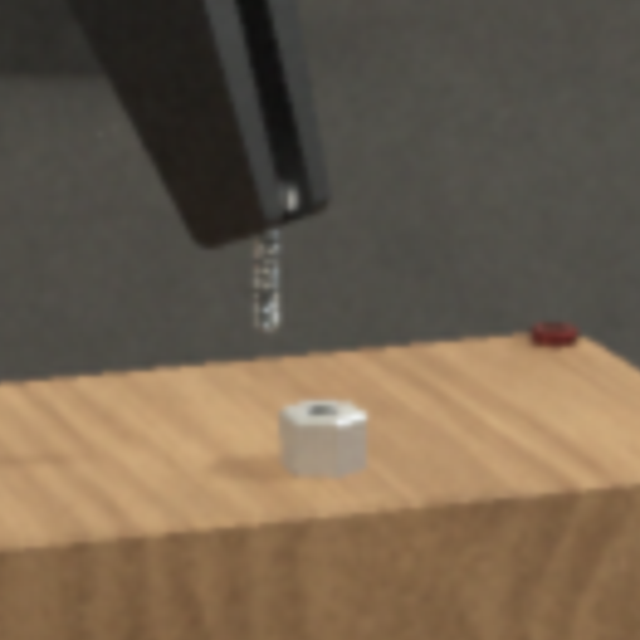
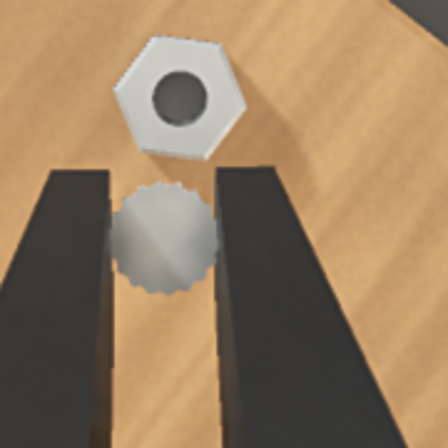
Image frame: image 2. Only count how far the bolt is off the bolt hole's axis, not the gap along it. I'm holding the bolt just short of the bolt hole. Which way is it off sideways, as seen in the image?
Left.

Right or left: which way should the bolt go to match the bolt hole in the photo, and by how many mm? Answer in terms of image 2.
Right, 1.3 mm

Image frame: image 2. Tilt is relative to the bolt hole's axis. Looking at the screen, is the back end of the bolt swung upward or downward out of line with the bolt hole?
upward

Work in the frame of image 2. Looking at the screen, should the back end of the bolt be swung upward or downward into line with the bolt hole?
downward

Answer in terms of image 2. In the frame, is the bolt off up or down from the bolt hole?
down
